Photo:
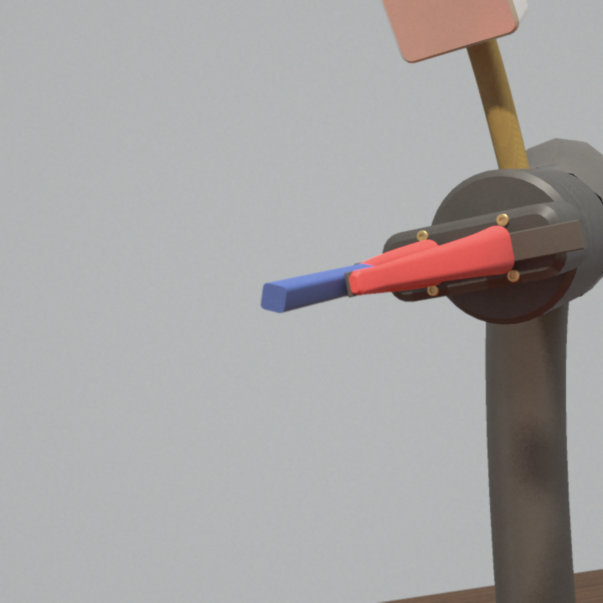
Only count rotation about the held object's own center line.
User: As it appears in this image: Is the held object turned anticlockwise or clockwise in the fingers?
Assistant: clockwise

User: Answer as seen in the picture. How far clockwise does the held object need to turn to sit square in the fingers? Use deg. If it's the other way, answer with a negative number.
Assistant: -22

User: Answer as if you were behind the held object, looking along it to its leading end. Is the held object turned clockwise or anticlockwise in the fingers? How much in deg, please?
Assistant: anticlockwise, 22°
